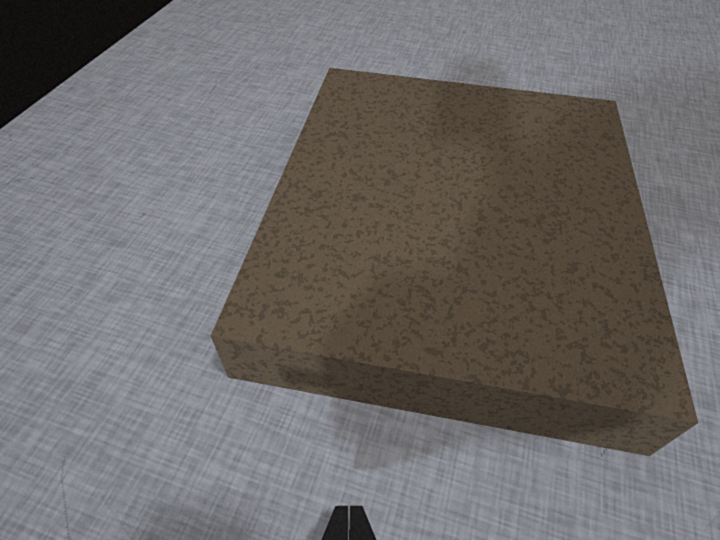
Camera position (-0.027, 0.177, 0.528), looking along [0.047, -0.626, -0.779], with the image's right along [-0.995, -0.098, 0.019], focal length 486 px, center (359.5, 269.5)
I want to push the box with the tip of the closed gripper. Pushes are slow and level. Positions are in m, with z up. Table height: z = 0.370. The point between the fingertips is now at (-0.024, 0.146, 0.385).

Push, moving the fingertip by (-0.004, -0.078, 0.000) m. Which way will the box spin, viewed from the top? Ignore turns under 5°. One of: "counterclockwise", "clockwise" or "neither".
clockwise

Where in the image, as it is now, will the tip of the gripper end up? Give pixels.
(383, 284)

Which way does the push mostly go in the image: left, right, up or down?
up

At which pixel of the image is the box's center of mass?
(452, 217)

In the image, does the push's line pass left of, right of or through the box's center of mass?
Left of it
